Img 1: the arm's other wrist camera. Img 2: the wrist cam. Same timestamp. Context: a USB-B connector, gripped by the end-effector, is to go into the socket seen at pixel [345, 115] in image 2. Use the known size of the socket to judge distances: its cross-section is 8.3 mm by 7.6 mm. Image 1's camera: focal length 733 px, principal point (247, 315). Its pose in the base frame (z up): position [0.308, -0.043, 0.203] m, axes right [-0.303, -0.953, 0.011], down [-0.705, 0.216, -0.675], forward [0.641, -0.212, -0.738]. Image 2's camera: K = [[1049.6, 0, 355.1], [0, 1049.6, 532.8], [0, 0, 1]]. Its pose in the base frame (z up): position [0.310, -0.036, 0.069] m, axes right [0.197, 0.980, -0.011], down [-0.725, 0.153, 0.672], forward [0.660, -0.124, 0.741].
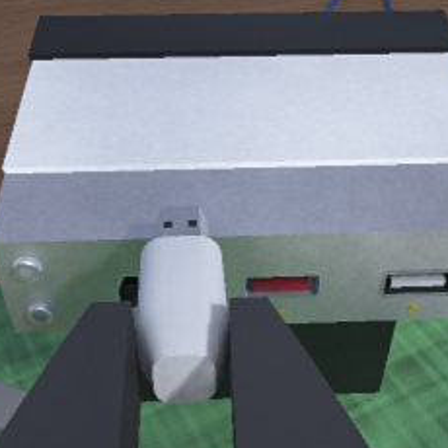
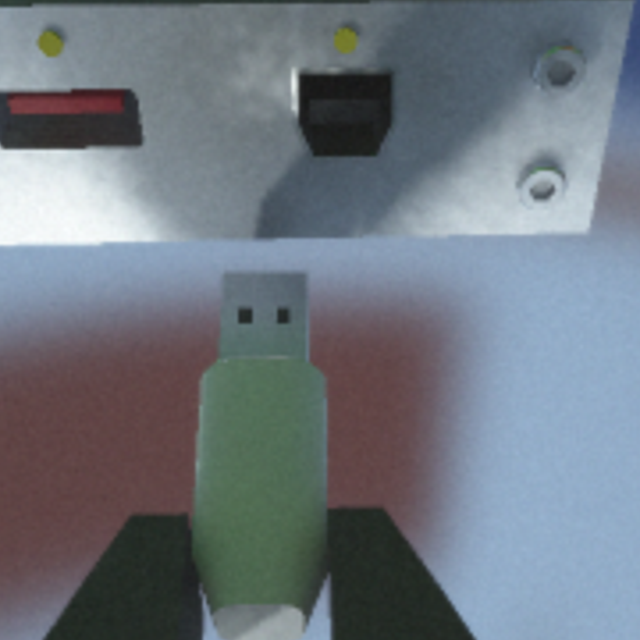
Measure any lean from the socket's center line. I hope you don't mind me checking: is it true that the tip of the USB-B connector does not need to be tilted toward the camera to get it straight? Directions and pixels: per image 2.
Yes

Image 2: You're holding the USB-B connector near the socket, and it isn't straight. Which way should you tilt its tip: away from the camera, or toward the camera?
away

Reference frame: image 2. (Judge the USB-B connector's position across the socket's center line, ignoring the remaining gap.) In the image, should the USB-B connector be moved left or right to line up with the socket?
Right

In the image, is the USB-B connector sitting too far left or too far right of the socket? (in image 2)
Left

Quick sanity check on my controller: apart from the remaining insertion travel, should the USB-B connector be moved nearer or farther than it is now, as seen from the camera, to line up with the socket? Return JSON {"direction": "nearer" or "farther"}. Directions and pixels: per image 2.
{"direction": "nearer"}

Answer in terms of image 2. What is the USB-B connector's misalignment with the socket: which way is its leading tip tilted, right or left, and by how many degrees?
Right, 2 degrees

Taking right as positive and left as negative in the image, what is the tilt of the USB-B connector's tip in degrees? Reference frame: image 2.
2°
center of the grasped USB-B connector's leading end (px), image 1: (181, 226)
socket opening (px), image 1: (142, 291)
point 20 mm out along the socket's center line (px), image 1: (137, 384)
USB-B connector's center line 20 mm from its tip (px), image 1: (182, 301)
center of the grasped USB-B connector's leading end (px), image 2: (267, 297)
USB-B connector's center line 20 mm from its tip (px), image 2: (263, 466)
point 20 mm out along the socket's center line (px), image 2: (358, 241)
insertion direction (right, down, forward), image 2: [-0.05, -0.74, 0.67]
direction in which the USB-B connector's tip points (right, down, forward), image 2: [-0.03, -0.86, 0.52]
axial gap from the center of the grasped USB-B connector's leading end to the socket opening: 2.8 mm
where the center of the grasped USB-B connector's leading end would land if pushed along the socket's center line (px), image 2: (267, 281)
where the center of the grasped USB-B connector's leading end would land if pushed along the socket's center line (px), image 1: (181, 214)
